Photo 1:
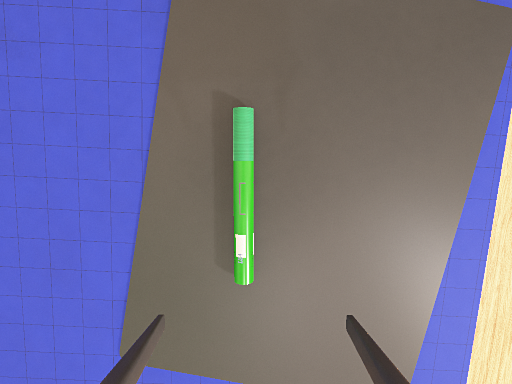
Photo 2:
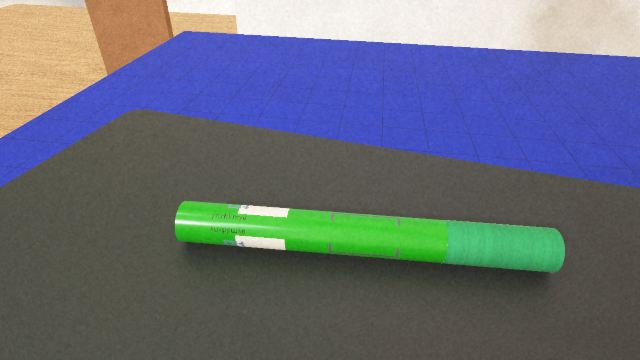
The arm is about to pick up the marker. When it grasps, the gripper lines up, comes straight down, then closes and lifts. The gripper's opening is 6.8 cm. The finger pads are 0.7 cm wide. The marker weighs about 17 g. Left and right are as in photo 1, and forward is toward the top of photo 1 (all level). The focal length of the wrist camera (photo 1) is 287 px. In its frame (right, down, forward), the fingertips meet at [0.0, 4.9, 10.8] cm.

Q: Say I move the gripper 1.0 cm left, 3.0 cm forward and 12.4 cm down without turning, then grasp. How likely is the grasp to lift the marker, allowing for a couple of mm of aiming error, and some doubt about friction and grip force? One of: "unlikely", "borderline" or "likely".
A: borderline

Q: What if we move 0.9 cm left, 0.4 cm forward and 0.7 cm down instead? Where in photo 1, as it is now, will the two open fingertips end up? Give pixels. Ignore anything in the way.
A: [147, 302] and [319, 303]

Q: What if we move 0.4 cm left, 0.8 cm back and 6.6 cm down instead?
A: [192, 270] and [304, 271]

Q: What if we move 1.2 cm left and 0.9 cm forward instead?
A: [130, 298] and [313, 298]

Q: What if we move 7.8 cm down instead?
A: [202, 251] and [308, 251]

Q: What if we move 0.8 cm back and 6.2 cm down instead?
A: [197, 272] and [312, 273]

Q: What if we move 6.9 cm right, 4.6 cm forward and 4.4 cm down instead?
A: [325, 185] and [460, 186]

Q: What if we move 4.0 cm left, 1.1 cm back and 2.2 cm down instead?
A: [92, 317] and [242, 317]

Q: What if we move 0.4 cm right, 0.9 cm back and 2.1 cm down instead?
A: [189, 312] and [339, 313]
